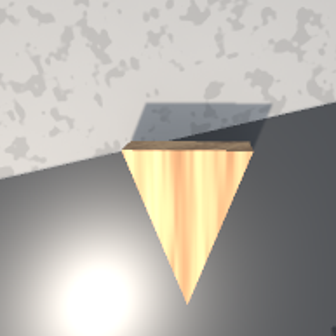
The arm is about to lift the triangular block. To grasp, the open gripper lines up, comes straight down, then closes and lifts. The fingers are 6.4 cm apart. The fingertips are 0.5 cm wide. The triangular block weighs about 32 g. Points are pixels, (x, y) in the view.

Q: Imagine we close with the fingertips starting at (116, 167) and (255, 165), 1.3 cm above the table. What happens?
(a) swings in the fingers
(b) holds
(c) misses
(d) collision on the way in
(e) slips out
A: b
